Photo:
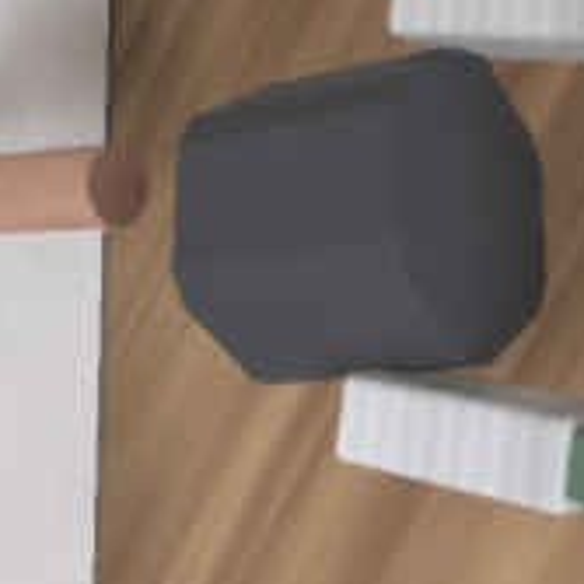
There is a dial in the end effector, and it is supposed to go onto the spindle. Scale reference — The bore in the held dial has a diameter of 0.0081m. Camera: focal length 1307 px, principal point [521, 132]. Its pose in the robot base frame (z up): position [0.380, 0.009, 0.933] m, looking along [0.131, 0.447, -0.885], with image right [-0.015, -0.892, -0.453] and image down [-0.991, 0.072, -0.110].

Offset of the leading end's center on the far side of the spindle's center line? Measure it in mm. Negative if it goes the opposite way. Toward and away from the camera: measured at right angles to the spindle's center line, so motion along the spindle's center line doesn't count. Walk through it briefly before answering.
Leading end at [266, 233], spindle at [118, 185]
Gap along the axis ≈ 12.8 mm
Pushed straight on, it lands at [156, 238]
Its miss has a component of 35.6 px further from the camera
Scale that way ≈ 7.69 px/mm
Offset = 35.6 / 7.69 = 4.6 mm
Final answer: 4.6
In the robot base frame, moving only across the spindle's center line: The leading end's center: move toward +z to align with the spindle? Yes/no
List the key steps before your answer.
Move toward the bottom of the picture ≈ -5.1 mm, along [-1.00, 0.00, -0.10]
Move further from the camera ≈ -4.6 mm, along [0.10, 0.00, -1.00]
z: -5.1 × -0.1 + -4.6 × -1.0 = 5.1 mm
Final answer: Yes
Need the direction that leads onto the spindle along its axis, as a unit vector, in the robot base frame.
[0.00, 1.00, 0.00]
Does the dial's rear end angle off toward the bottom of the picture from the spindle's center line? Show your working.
Leading end at [266, 233]
20 mm back along its center line: [459, 203]
If it were straight, that would be at [460, 224]
The difference has a component of 20.8 px toward the top of the picture
At about 12.07 px/mm, that's 20.8 / 12.07 = 1.7 mm
Its rear end leans asin(1.7 / 20) = 5° that way, so its leading end points toward the bottom of the picture
Final answer: No
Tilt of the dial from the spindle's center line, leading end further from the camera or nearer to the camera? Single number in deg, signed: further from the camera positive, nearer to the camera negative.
0
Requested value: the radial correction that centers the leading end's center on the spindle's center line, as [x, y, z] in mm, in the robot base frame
[4.6, 0.0, 5.1]
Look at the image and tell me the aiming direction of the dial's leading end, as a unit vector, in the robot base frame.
[-0.09, 1.00, 0.00]
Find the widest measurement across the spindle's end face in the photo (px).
85
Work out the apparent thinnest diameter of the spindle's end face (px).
61
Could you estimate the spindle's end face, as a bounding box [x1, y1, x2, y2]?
[87, 143, 148, 227]
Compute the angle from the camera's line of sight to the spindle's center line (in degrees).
46
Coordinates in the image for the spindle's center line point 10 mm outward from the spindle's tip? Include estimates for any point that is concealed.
[204, 179]
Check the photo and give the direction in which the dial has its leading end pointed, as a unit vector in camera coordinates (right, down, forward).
[-0.89, 0.16, 0.44]
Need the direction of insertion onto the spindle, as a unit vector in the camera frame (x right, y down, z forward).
[-0.89, 0.07, 0.45]
